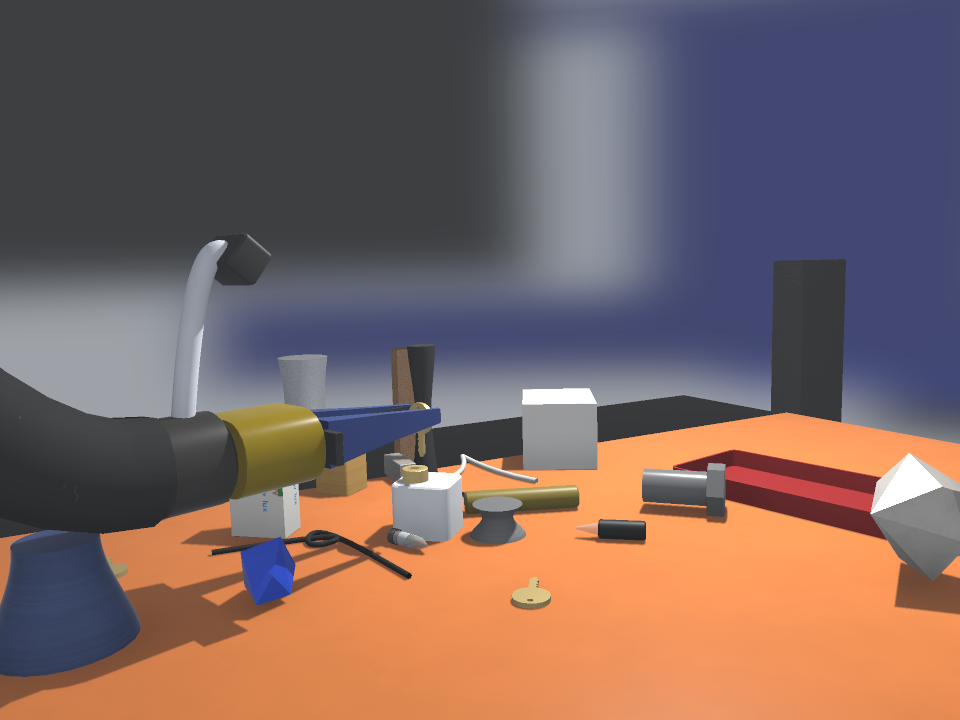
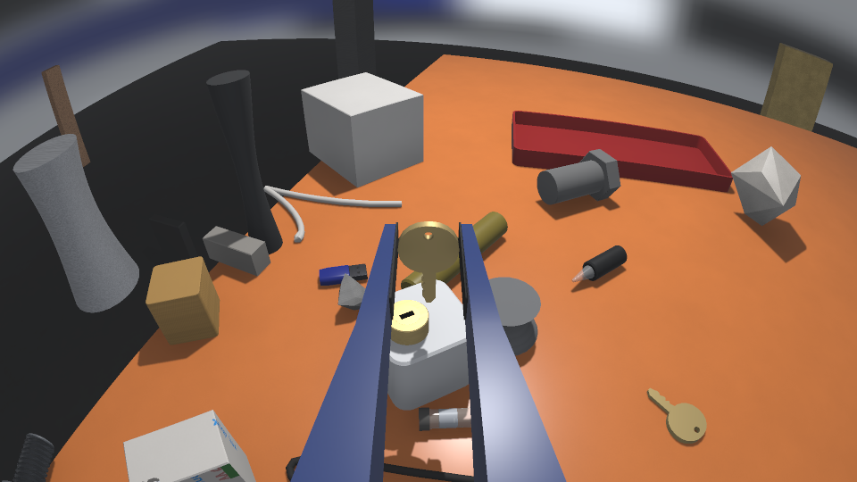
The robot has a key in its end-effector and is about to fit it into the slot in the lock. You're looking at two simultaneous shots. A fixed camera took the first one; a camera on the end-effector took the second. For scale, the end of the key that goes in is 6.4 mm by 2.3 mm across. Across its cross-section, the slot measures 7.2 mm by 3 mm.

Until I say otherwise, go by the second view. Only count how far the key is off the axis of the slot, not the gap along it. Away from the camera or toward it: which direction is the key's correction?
Away from the camera.
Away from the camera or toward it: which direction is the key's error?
Toward the camera.
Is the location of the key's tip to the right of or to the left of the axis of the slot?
Right
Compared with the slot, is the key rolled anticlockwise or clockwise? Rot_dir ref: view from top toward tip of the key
Clockwise
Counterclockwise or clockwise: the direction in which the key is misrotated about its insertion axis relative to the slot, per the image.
clockwise
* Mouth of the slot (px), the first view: [415, 468]
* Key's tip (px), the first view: [421, 456]
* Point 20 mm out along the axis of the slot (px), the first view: [414, 443]
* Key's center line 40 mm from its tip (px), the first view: [420, 407]
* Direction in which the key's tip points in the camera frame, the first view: [0.03, 0.99, 0.12]
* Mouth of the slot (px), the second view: [407, 315]
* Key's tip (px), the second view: [428, 300]
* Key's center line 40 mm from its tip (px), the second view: [428, 231]
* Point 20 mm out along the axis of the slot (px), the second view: [405, 285]
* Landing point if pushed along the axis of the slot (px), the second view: [428, 317]
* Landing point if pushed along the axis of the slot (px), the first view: [422, 470]
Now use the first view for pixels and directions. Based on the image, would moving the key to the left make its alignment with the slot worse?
No
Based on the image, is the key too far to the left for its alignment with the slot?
No
